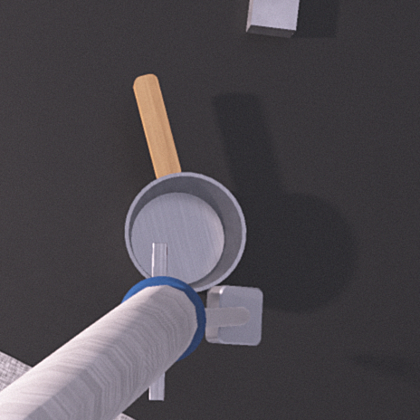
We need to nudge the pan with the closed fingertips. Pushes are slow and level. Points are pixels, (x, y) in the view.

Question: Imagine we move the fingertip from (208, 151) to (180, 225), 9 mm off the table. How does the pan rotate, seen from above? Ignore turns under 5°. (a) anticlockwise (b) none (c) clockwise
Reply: b
